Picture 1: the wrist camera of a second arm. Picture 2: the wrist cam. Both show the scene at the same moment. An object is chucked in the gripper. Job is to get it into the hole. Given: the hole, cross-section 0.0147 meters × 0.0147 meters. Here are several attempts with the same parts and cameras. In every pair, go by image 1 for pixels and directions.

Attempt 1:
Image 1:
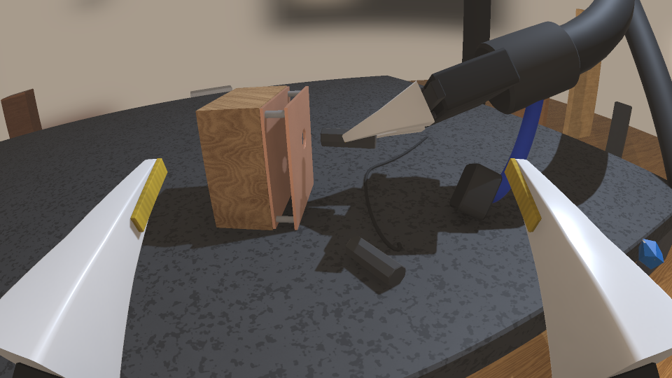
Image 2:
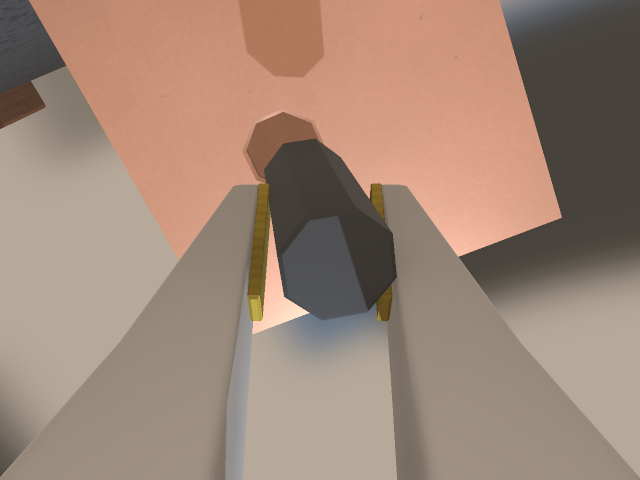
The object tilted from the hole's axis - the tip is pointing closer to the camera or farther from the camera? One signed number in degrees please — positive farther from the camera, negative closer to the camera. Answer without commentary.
7

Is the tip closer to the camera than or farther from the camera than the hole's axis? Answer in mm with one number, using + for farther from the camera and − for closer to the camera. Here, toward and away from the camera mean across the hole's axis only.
-4.3

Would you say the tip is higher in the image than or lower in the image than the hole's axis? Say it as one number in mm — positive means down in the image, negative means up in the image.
-1.2
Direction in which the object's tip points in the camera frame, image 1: [-0.98, -0.07, 0.21]
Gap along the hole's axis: 15.5 mm

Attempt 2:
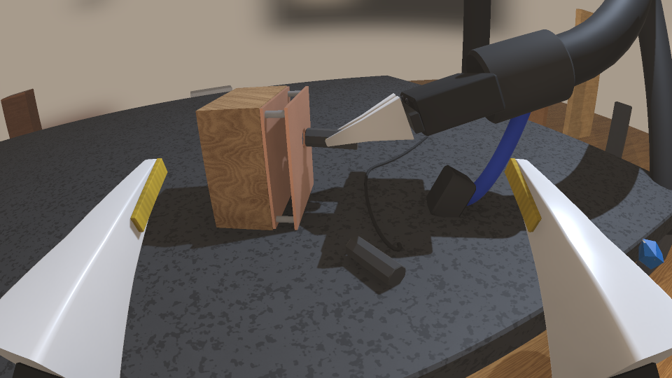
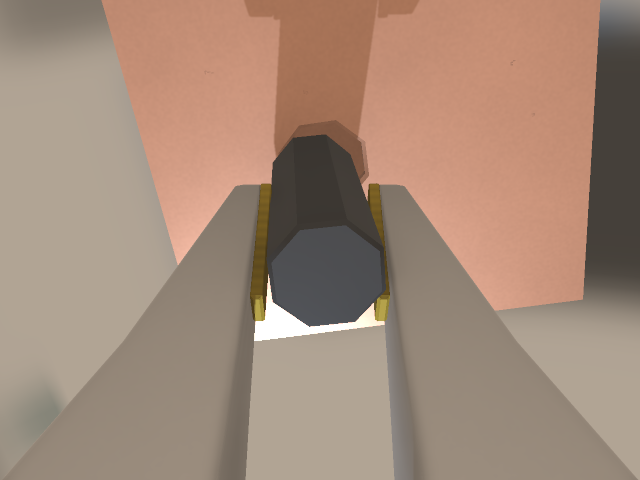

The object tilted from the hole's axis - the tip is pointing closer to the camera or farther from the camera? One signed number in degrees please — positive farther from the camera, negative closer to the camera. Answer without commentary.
2

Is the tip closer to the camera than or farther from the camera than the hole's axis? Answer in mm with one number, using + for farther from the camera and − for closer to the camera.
1.8

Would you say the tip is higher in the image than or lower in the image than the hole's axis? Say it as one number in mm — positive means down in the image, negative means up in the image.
-1.3
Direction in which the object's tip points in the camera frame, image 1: [-0.99, -0.08, 0.12]
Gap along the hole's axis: 1.5 mm
